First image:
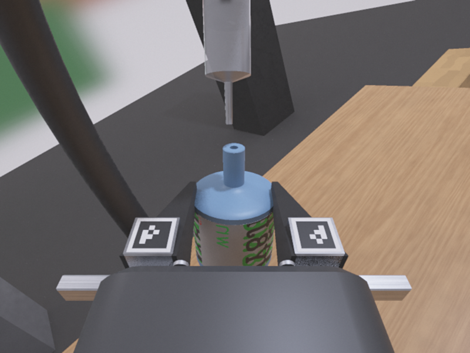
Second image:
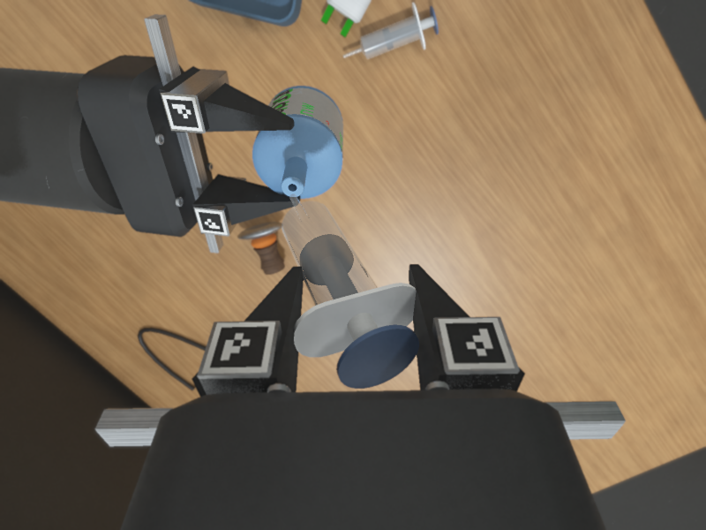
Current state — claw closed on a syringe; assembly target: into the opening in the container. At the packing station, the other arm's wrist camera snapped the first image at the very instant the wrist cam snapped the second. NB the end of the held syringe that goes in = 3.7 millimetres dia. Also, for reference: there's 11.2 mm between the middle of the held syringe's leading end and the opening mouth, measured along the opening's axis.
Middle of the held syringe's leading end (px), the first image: x=229, y=124
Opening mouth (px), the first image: x=233, y=147
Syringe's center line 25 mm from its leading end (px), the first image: x=227, y=68
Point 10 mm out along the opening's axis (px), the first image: x=233, y=127
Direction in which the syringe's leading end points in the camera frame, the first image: [0.02, 0.99, 0.17]
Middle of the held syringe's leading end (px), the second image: x=292, y=196
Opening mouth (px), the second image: x=292, y=187
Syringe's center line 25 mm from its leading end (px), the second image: x=309, y=227
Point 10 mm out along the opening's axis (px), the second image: x=290, y=199
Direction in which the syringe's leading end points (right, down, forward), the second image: [-0.36, -0.61, 0.71]
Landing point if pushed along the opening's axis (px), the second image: x=295, y=183
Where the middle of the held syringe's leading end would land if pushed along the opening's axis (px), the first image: x=229, y=146
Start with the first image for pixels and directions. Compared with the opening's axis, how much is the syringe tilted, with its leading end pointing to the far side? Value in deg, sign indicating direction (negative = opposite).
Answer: -21
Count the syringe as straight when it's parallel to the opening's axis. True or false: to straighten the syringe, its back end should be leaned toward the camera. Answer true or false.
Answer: true
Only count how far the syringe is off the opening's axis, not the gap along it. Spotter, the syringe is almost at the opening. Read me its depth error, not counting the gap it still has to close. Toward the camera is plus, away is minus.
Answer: -1.5 mm
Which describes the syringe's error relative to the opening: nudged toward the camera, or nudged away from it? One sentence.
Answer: It's nudged away from the camera.
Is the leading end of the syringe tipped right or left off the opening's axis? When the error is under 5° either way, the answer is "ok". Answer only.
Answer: ok
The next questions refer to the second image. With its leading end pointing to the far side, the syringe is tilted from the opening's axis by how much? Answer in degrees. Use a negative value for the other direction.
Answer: 6
